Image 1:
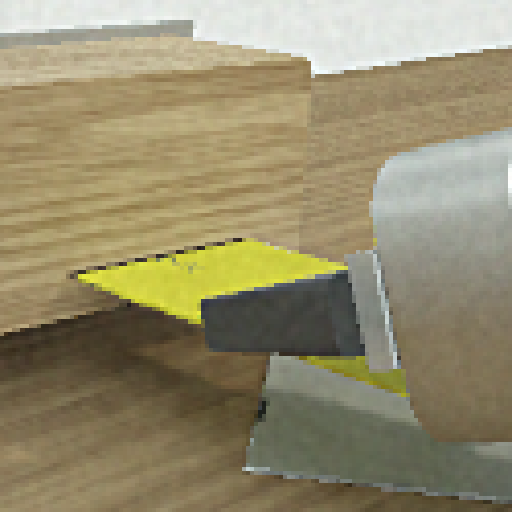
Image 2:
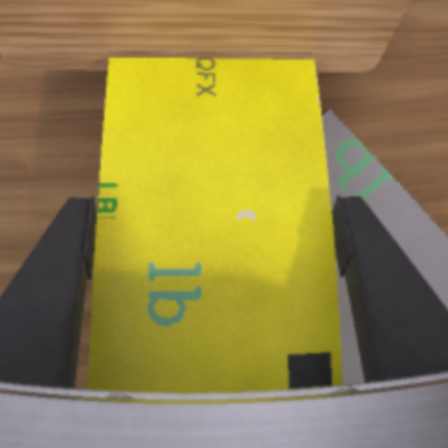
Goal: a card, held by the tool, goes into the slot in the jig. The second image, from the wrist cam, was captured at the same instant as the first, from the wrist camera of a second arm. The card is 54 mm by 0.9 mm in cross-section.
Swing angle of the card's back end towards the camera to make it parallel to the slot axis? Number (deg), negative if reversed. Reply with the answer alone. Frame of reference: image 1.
0
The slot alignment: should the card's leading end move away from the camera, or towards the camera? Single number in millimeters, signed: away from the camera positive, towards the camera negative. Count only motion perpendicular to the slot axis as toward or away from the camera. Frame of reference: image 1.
0.0
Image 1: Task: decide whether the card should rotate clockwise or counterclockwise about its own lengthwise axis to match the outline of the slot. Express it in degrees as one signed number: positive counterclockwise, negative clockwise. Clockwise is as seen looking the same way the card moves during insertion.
0
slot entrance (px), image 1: (160, 256)
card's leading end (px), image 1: (166, 258)
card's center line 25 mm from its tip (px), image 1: (252, 285)
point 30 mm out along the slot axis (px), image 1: (262, 289)
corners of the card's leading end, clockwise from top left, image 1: (79, 275), (246, 239), (245, 243), (79, 279)
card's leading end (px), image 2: (212, 58)
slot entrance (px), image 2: (212, 52)
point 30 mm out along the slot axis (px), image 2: (214, 158)
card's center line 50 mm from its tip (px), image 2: (216, 248)
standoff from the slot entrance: 2.0 mm
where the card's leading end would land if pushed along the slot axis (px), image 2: (212, 52)
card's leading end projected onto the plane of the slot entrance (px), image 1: (160, 256)
